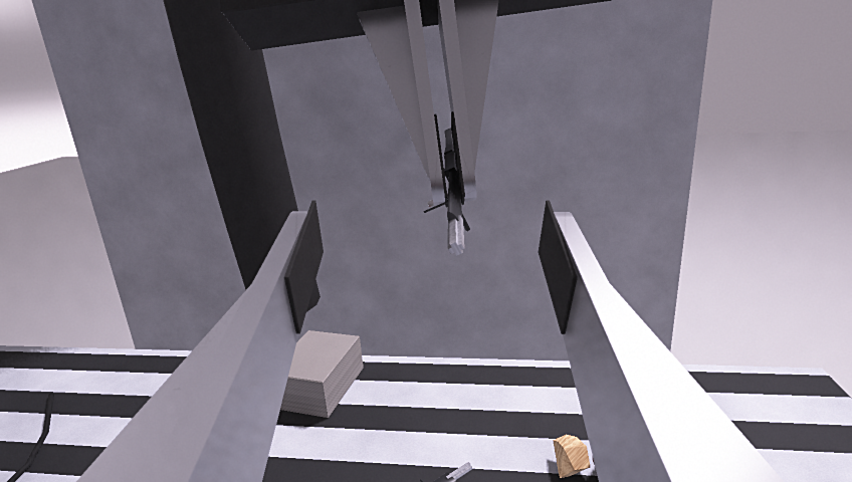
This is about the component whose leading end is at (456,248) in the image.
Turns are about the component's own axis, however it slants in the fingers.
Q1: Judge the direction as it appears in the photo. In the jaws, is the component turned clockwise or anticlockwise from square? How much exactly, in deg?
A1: Anticlockwise, 19 degrees
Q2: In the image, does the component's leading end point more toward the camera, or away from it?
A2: Toward
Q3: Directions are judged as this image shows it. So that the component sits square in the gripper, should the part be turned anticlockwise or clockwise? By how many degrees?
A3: Clockwise, 19 degrees
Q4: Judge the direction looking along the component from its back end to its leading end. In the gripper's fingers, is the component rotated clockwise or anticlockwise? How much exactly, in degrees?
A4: Clockwise, 19 degrees
